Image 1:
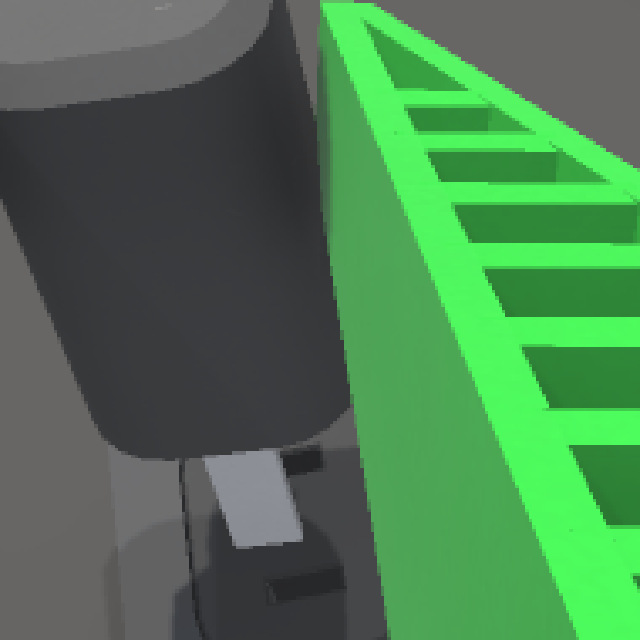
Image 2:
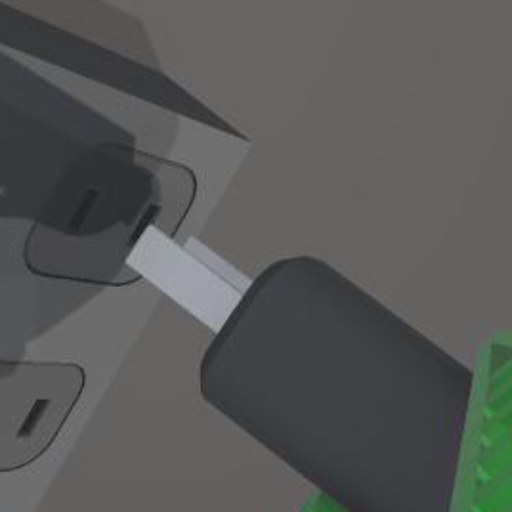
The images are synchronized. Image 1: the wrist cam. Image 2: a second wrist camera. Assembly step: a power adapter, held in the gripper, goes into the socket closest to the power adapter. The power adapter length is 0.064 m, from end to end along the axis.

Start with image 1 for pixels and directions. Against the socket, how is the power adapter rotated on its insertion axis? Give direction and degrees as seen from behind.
Clockwise 6°
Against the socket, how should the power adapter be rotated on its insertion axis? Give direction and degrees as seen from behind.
Anticlockwise 6°
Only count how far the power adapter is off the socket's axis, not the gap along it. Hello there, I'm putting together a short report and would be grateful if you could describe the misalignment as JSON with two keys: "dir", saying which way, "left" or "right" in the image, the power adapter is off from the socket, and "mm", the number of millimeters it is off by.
{"dir": "left", "mm": 0.8}
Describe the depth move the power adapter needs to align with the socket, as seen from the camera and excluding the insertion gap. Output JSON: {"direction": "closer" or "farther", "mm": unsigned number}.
{"direction": "closer", "mm": 0.7}
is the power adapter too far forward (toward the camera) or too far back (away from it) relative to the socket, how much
too far back, 0.7 mm
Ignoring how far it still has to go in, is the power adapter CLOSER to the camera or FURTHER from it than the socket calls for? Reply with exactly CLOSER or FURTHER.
FURTHER
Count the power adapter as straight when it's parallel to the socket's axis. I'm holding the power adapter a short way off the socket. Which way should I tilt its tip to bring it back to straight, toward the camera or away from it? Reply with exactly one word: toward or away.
away
